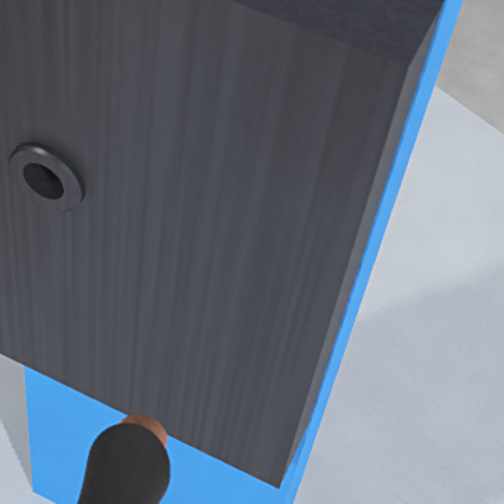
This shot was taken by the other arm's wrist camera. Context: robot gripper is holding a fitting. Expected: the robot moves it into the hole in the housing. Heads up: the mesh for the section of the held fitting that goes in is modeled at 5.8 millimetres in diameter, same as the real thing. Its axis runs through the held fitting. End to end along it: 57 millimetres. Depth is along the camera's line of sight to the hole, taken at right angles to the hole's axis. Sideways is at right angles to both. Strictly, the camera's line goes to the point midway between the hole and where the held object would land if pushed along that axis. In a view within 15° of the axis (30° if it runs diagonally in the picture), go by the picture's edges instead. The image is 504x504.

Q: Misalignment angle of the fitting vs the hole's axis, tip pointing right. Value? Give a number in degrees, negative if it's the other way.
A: -5

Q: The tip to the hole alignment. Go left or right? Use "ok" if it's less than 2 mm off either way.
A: Left

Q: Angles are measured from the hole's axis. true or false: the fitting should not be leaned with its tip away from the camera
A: true

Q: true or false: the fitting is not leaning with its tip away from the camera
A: false

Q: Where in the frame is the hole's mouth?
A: [43, 181]

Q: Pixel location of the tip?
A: [142, 433]

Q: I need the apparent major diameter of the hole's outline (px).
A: 48 px

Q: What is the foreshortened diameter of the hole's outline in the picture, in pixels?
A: 27 px

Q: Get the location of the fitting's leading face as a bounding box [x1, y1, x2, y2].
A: [117, 413, 168, 452]

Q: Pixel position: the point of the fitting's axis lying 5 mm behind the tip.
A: [129, 468]

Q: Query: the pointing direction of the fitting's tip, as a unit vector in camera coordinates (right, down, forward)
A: [0.18, -0.46, 0.87]

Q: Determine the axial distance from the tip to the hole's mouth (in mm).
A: 25.5 mm

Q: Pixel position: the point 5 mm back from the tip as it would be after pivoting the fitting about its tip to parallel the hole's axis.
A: [119, 472]

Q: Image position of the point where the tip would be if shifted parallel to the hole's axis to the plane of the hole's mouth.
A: [240, 269]
